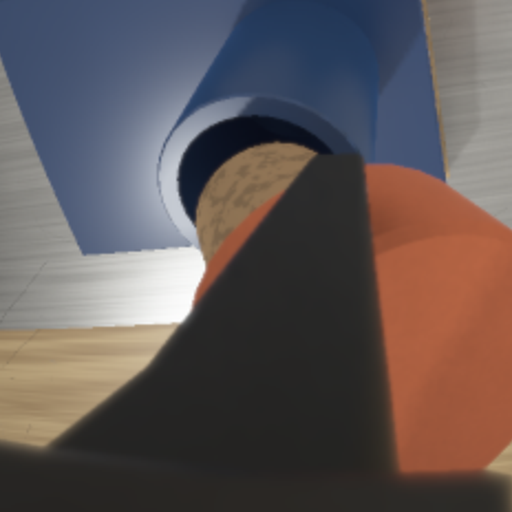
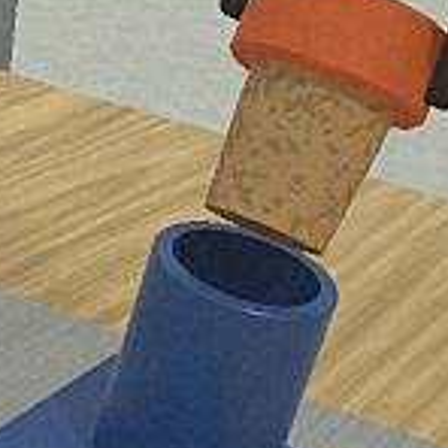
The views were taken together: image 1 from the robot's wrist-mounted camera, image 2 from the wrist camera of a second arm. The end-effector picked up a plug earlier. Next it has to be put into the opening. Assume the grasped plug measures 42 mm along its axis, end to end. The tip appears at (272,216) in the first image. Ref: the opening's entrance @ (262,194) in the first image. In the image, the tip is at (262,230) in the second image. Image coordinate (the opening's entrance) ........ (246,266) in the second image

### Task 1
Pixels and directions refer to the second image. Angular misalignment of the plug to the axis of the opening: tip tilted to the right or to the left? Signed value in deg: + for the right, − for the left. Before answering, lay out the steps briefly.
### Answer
Tip at (262,230)
30 mm back along its center line: (329,73)
If it were straight, that would be at (315,73)
The difference has a component of 14.1 px to the right
At about 5.97 px/mm, that's 14.1 / 5.97 = 2.4 mm
Its back end leans asin(2.4 / 30) = 5° that way, so its tip points to the left
So: -5

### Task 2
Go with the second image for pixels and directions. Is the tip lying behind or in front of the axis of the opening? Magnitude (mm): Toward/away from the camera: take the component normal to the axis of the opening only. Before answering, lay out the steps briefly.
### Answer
The second image: tip at (262,230), opening at (246,266)
The first image: tip at (272,216), opening at (262,194)
Let g be the gap along the axis, d the offset away from the second image's camera, and s the offset to the right in the second image
s ≈ 0.7 mm
In the second image it looks 6.9 mm out along the axis: 0.91 g + 0.41 d = 6.9
In the first image it looks 2.7 mm out along the axis: 0.58 g - 0.59 d + 0.57 s = 2.7
Solving: g = 6.5 mm, d = 2.5 mm
So: 2.5 mm behind

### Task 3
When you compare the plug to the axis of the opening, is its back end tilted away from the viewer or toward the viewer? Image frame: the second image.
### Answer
away
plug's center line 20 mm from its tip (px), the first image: (323,285)
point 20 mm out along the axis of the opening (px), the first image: (236,281)
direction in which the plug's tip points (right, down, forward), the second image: [-0.40, 0.91, -0.06]
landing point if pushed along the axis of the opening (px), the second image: (252,262)
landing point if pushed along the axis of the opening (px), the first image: (278,191)
